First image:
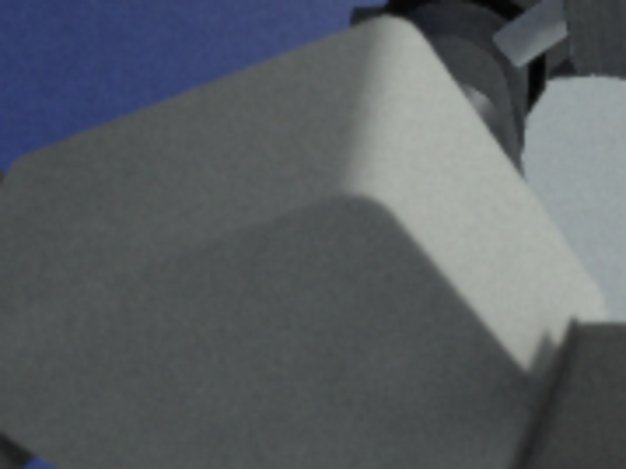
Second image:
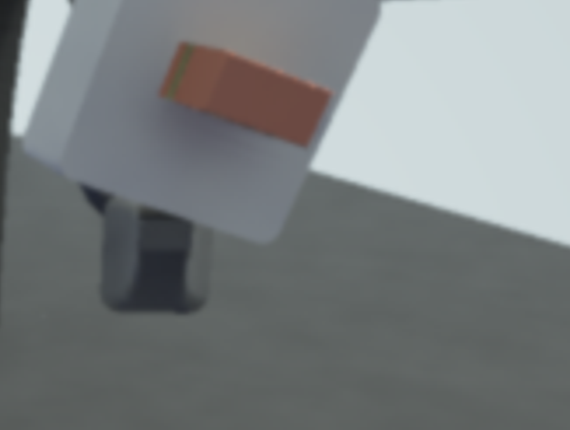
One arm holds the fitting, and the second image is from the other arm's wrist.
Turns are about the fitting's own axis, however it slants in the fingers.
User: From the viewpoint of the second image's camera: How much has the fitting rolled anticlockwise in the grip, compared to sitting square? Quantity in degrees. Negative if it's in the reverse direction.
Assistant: -19

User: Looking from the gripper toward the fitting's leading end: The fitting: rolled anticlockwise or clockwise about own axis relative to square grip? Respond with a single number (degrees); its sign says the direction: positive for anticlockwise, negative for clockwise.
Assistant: 19

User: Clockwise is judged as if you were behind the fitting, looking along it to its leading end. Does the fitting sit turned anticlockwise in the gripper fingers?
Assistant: Yes
